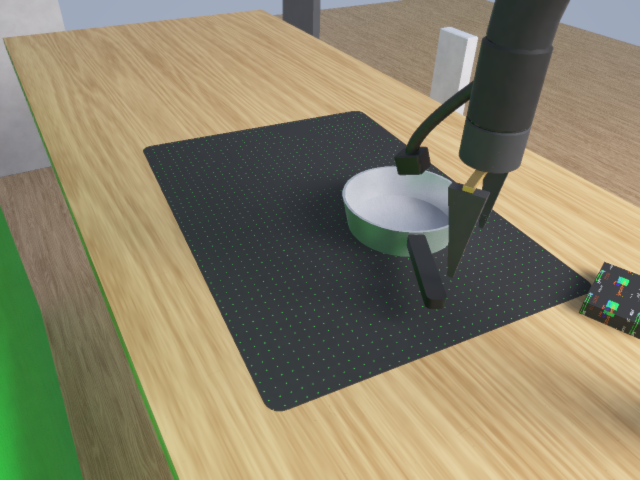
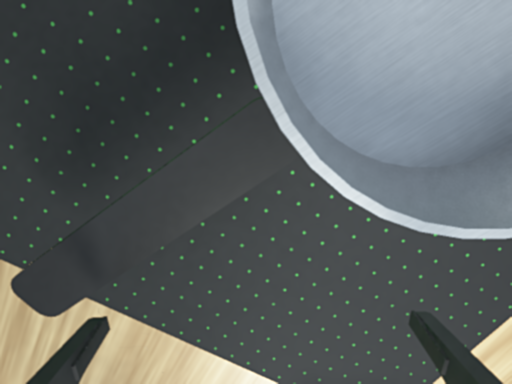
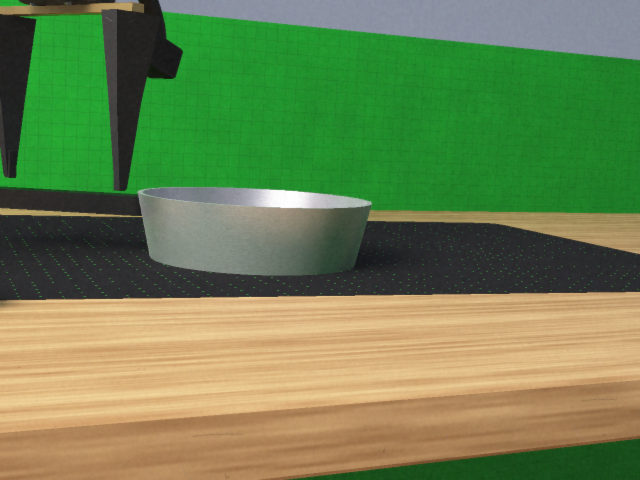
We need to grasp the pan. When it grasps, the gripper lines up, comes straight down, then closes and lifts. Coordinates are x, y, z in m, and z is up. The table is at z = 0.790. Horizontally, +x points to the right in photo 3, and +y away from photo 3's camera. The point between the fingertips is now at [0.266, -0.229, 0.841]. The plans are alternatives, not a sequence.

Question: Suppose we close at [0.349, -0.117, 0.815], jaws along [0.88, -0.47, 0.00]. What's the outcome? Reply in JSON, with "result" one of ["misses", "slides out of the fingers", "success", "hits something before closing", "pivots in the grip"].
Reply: {"result": "pivots in the grip"}

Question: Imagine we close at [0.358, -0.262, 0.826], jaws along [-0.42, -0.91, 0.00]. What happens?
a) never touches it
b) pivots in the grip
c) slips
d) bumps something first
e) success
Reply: b

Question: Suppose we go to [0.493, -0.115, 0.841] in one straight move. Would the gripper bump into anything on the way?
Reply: No.
